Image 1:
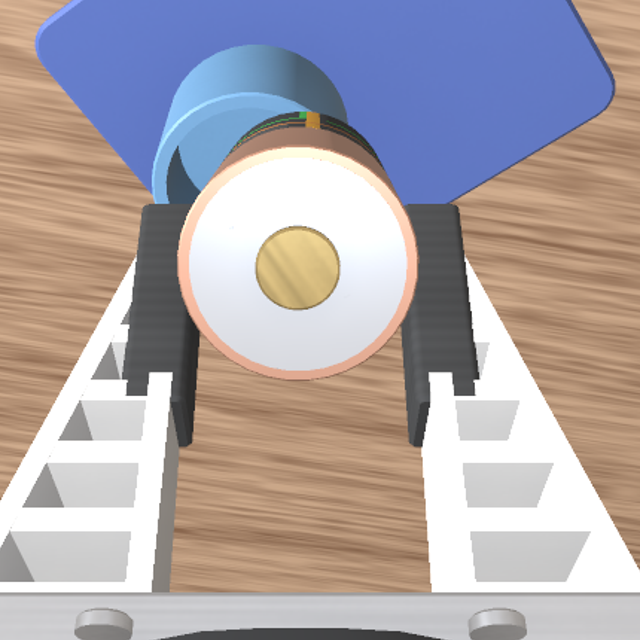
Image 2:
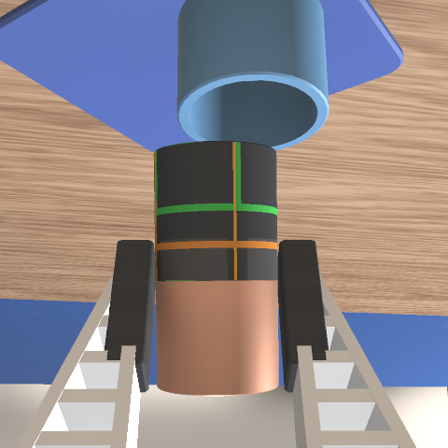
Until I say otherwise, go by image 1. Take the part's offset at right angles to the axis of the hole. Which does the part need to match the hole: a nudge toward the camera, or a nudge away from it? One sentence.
It needs a nudge away from the camera.
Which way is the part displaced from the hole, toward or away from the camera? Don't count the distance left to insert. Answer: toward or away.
toward
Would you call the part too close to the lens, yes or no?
Yes
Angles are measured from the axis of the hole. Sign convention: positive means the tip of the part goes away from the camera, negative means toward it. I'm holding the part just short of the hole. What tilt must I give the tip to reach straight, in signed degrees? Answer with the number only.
-17
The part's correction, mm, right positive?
-7.9 mm
